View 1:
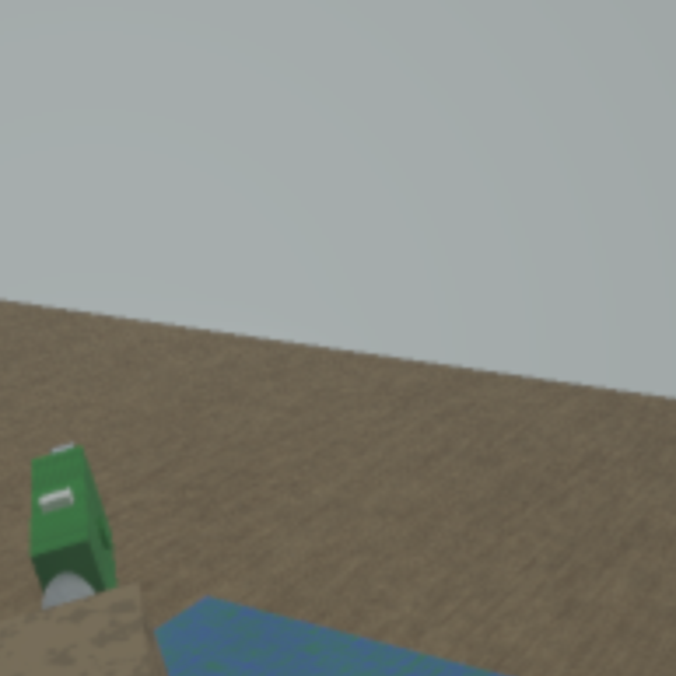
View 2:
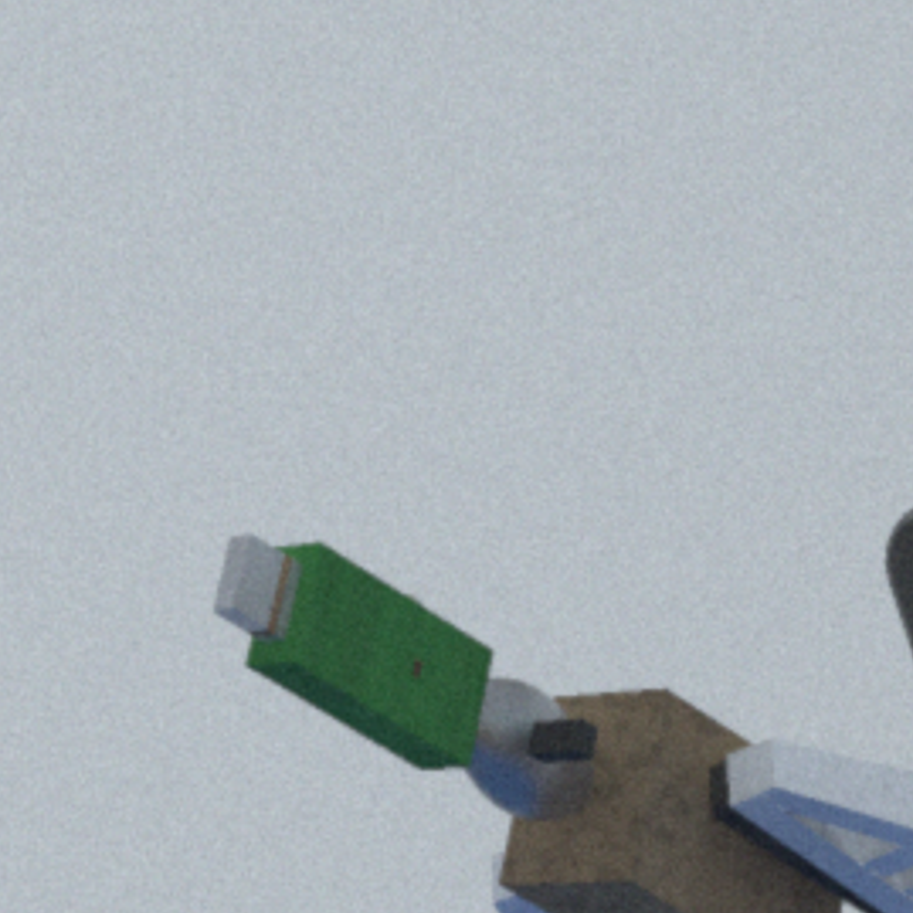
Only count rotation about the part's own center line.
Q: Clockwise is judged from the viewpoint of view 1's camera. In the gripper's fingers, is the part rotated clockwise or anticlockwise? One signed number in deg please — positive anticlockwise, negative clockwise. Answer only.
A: 17
